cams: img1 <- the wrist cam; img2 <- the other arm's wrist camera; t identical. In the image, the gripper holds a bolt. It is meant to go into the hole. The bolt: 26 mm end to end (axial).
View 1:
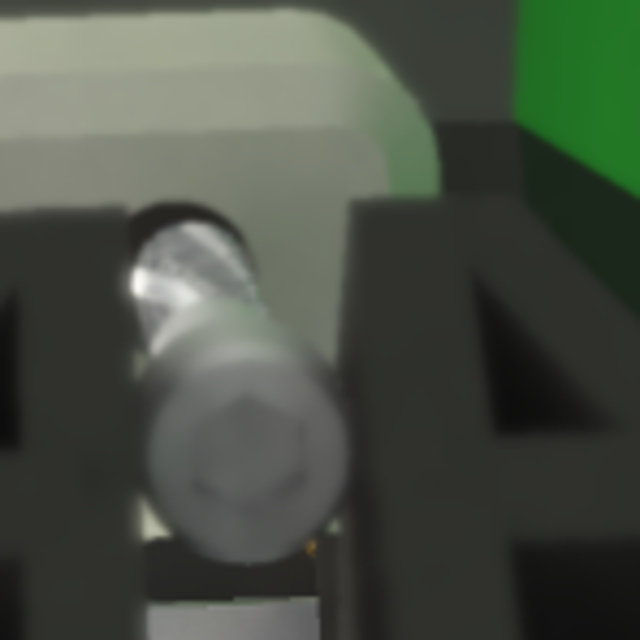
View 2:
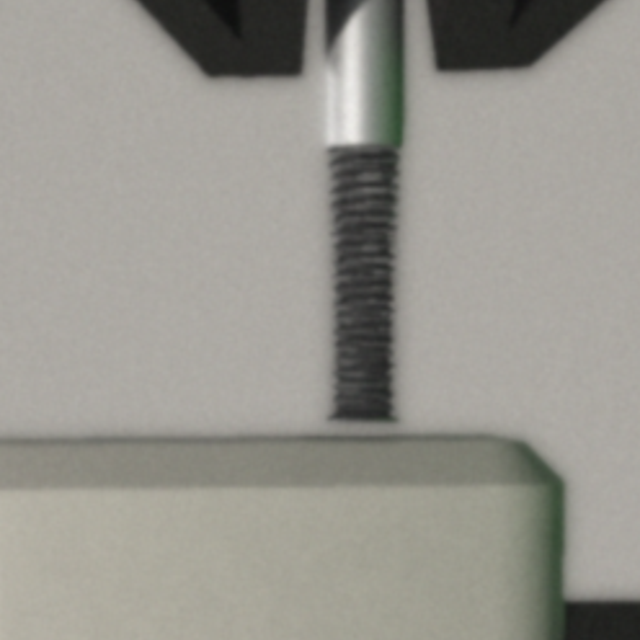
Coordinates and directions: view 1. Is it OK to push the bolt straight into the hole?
Yes. It's lined up and straight, so guide it straight in.
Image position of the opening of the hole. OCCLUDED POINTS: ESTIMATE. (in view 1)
[175, 281]
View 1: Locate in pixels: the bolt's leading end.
[191, 279]
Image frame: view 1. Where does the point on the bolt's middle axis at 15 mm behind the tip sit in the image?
[221, 373]
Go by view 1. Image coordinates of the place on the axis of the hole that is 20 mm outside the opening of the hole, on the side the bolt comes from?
[215, 412]
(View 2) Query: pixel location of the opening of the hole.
[353, 436]
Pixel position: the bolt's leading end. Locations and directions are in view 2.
[363, 423]
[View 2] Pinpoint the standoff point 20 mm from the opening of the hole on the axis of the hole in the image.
[354, 3]
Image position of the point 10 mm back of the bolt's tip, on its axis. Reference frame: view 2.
[363, 209]
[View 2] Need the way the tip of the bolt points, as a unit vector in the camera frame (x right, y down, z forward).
[0.01, 0.99, 0.14]
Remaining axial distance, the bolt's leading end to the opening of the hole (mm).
0.6 mm
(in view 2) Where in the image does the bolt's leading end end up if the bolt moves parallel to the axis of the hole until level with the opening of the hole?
[363, 436]
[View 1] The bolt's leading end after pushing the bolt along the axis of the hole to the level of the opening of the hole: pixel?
[190, 275]
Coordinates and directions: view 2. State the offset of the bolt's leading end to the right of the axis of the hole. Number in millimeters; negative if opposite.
0.5
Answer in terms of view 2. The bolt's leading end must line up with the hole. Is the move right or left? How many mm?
0.5 mm left
